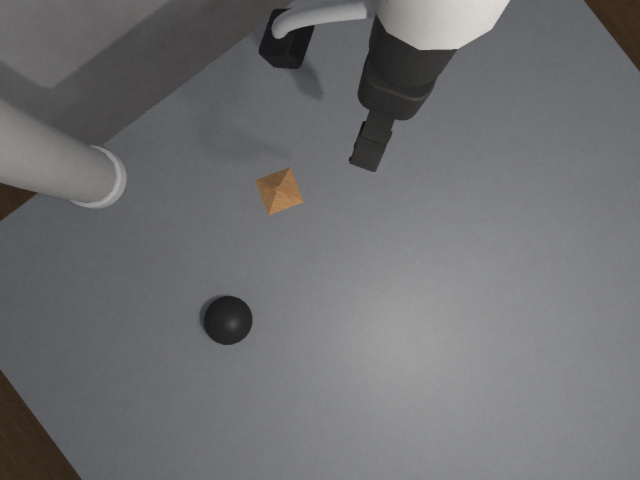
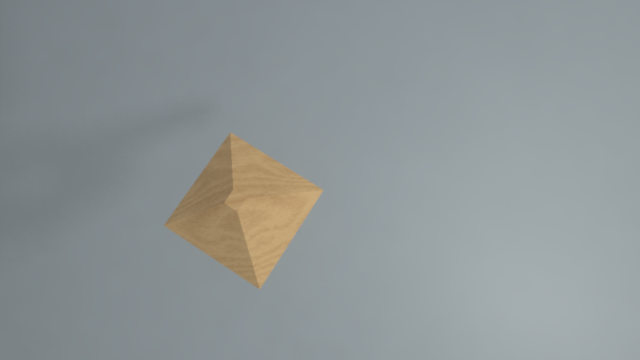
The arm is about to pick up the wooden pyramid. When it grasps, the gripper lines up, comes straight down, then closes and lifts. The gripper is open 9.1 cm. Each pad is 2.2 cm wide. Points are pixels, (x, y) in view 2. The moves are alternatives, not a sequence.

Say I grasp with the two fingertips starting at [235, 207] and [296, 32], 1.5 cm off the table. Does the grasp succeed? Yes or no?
No

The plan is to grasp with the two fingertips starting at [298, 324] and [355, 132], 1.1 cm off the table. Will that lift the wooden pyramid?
No

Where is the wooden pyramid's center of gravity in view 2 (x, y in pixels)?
[242, 205]
